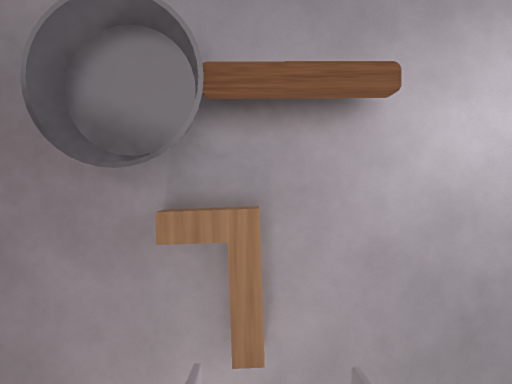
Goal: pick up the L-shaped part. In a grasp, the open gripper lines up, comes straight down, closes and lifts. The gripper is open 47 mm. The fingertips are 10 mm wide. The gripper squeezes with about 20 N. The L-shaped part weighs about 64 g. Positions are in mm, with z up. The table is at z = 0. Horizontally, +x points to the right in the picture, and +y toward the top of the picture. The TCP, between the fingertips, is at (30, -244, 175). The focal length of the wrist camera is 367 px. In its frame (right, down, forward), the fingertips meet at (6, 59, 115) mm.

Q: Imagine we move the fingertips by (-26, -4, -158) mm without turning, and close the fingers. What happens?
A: A finger hits the L-shaped part on the way in.

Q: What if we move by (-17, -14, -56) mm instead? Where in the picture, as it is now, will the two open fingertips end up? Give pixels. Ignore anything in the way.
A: (181, 345) and (282, 347)

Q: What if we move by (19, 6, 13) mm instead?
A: (262, 379) and (430, 383)

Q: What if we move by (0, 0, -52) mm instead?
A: (216, 317) and (319, 319)
